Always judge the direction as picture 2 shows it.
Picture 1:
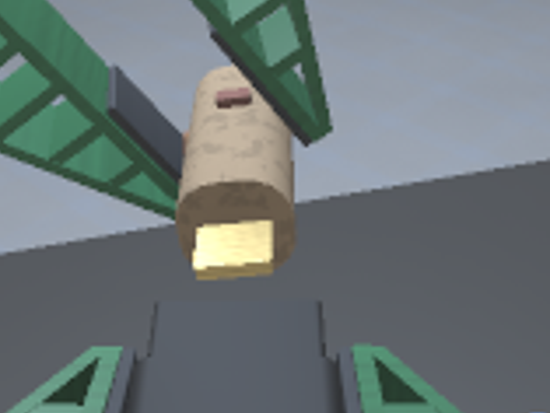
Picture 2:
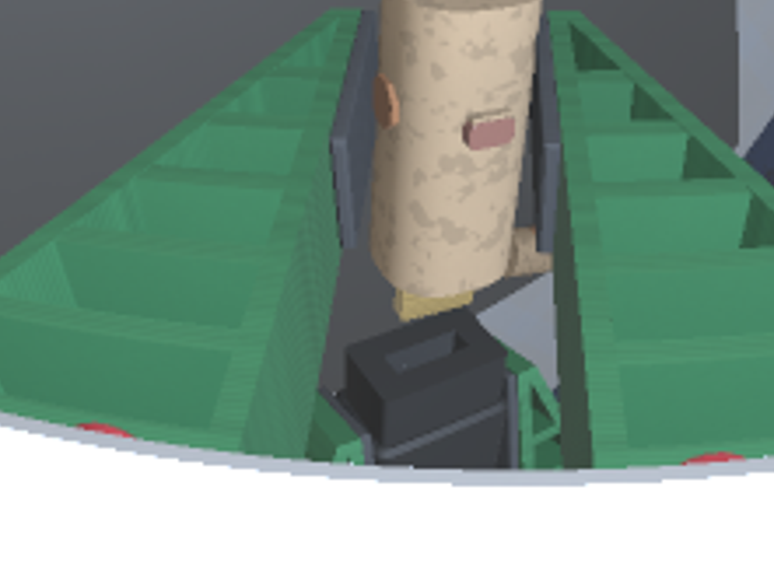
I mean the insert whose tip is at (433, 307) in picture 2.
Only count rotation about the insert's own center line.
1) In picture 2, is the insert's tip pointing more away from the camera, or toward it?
Away
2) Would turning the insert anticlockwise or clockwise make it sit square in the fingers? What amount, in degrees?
Clockwise, 29°
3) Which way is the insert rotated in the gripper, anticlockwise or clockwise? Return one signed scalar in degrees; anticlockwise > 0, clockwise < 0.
29
